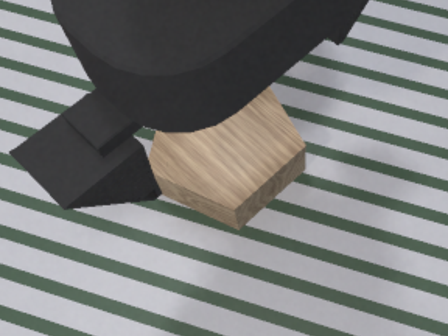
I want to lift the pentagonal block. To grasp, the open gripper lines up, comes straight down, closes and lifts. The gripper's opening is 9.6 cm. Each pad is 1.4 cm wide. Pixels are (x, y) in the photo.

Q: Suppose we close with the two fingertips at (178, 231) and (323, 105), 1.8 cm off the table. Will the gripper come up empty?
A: No
